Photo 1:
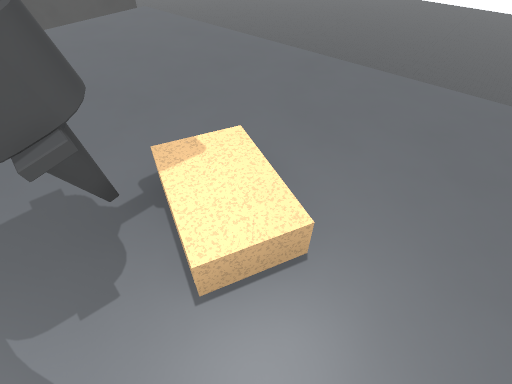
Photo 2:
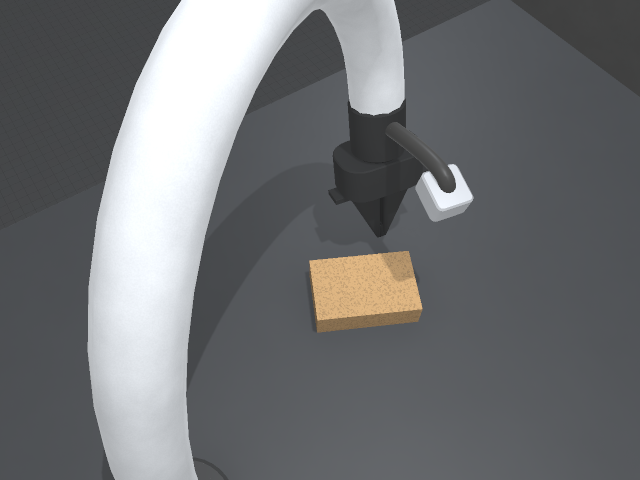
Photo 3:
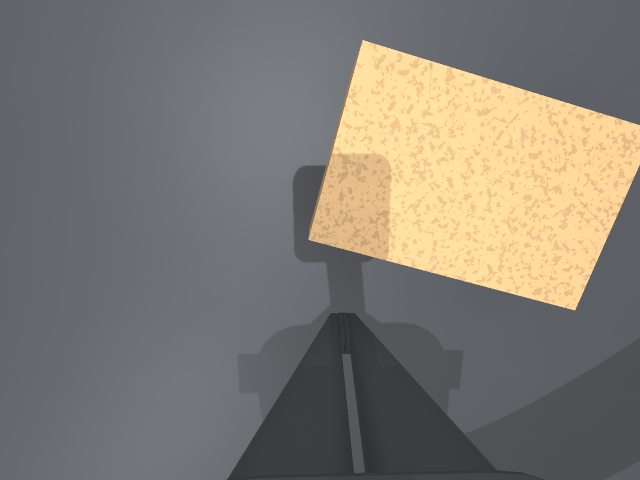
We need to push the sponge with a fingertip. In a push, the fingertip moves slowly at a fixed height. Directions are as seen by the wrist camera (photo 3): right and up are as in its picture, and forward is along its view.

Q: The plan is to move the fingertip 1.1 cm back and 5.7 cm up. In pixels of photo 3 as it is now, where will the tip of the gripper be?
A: (345, 172)

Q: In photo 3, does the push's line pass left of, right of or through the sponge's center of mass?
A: Left of it

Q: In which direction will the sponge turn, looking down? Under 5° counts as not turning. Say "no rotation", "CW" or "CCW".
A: CW

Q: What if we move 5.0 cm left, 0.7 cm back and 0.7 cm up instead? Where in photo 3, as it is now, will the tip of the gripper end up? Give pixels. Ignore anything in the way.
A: (212, 303)
